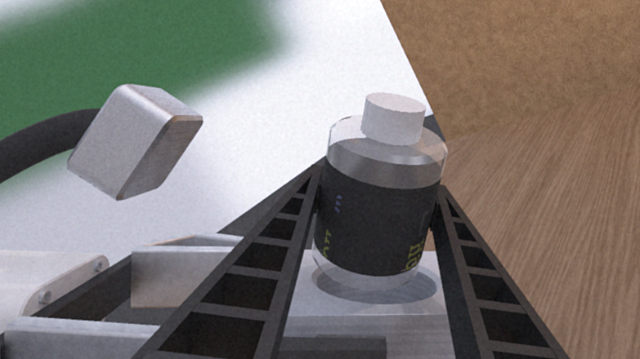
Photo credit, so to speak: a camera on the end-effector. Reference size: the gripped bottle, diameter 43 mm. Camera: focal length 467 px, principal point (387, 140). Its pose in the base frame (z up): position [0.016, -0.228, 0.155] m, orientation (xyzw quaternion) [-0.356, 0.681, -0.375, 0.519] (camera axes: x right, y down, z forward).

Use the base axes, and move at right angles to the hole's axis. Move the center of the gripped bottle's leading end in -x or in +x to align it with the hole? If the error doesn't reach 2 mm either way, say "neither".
+x

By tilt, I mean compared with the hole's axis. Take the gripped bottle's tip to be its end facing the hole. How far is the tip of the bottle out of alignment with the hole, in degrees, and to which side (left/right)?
7 degrees, left

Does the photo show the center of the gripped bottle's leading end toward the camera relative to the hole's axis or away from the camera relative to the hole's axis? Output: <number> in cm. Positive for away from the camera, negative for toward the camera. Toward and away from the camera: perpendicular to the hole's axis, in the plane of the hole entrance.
-0.45

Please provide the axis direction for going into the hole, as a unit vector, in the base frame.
[-0.02, 0.51, -0.86]

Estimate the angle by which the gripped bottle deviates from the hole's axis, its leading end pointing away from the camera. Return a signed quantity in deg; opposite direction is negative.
+18

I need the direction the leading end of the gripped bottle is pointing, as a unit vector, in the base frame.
[0.29, 0.54, -0.79]
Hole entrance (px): (377, 277)
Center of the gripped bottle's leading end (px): (365, 258)
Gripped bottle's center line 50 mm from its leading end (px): (387, 143)
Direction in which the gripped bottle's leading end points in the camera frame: [-0.18, 0.92, 0.35]
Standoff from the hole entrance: 0.92 cm
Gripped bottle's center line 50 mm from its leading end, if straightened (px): (372, 133)
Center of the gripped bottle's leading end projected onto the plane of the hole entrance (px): (363, 280)
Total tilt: 19 degrees
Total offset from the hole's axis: 0.69 cm
